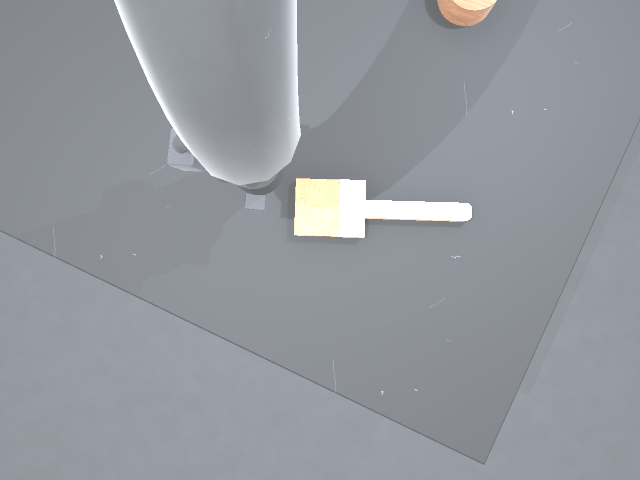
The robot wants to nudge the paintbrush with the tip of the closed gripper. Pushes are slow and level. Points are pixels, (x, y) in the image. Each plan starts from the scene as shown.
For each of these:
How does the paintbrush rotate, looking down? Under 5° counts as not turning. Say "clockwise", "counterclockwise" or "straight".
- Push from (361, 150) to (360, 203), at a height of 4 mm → straight
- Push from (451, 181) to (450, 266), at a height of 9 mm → clockwise
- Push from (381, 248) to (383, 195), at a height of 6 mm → counterclockwise
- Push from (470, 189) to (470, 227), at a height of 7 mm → clockwise
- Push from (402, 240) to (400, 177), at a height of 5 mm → counterclockwise
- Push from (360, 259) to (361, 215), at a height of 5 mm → straight
